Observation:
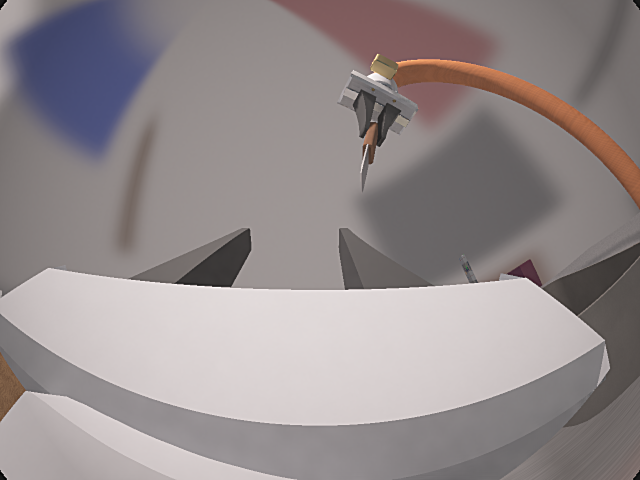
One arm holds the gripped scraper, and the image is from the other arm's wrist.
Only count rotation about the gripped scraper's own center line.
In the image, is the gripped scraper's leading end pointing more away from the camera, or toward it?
Toward
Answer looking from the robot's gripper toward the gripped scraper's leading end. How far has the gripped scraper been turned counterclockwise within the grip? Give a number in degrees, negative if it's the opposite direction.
-29
